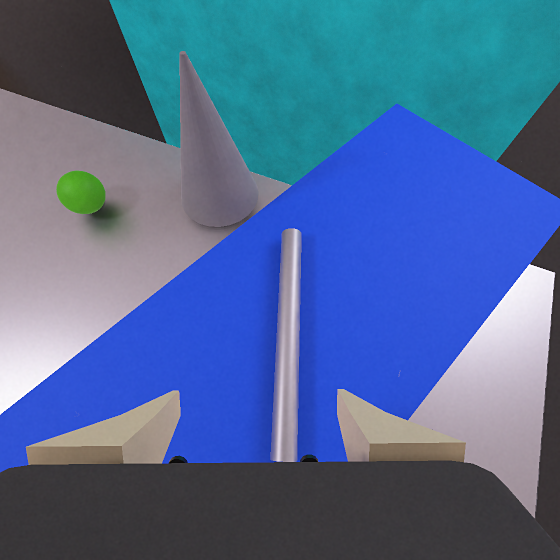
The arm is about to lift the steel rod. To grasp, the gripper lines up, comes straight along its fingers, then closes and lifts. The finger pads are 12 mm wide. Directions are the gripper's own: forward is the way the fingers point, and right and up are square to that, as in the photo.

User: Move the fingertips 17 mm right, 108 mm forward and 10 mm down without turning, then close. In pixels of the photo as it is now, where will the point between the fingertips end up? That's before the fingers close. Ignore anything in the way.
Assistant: (290, 336)

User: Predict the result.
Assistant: It slips out of the fingers as they lift.

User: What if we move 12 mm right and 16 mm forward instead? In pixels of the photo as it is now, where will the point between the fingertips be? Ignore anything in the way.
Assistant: (285, 383)

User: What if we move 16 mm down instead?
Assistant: (259, 434)

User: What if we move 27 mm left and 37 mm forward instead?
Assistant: (214, 364)

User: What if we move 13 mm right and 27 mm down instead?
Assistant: (287, 457)
